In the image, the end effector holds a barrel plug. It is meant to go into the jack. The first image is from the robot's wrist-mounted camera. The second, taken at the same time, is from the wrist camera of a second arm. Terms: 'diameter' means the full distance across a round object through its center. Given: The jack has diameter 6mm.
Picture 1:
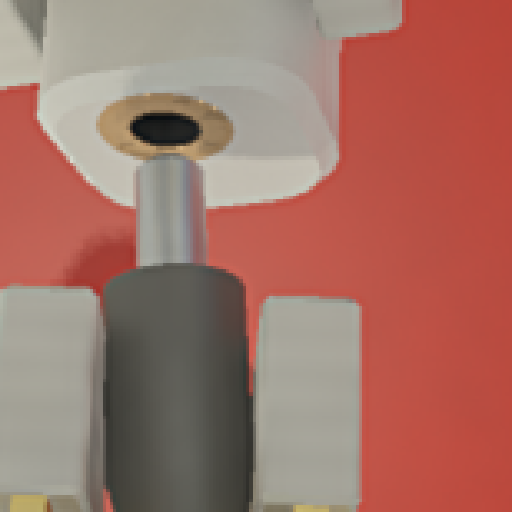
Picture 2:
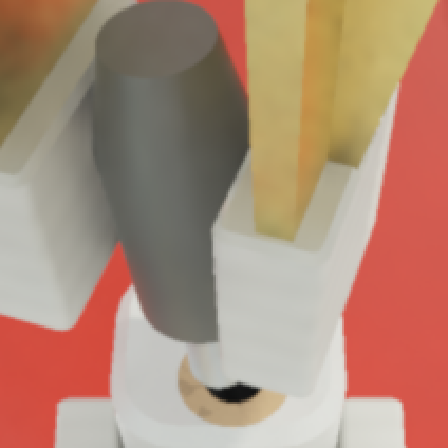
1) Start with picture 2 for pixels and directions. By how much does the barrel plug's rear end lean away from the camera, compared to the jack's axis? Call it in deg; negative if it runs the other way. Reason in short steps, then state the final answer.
If it were straight, the barrel plug would be seen about 34° from end-on
It's seen about 36° from end-on
Its rear end leans 36 - 34 = 2° farther from the camera, so its tip points closer to the camera
So: 2
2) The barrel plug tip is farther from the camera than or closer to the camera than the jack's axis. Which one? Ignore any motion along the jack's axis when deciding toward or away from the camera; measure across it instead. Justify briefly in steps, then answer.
Picture 2: tip at [221, 367], jack at [234, 377]
Picture 1: tip at [169, 164], jack at [165, 129]
Let g be the gap along the axis, d the offset away from picture 2's camera, and s the offset to the right in picture 2
s ≈ -1.2 mm
In picture 2 it looks 1.0 mm out along the axis: 0.55 g + 0.84 d + 0.01 s = 1.0
In picture 1 it looks 2.7 mm out along the axis: 0.87 g + 0.45 d + 0.21 s = 2.7
Solving: g = 4.2 mm, d = -1.5 mm
So: Closer
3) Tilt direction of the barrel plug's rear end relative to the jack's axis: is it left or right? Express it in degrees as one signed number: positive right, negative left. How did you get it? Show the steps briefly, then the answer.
Tip at [221, 367]
30 mm back along its center line: [165, 83]
If it were straight, that would be at [203, 89]
The difference has a component of 38.4 px left
At about 16.52 px/mm, that's 38.4 / 16.52 = 2.3 mm
Its rear end leans asin(2.3 / 30) = 4° that way, so its tip points right
So: -4
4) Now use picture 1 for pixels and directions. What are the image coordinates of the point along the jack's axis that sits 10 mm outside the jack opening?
[159, 241]
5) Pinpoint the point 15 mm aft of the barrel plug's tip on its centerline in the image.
[175, 341]
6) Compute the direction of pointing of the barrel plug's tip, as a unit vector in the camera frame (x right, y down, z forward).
[-0.05, -0.94, 0.33]
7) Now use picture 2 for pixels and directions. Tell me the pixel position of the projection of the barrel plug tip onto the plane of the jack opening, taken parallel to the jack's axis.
[222, 392]
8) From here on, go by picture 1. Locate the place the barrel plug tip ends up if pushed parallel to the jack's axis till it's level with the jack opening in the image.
[171, 117]
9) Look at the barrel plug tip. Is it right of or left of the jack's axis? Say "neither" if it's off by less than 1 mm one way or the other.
neither
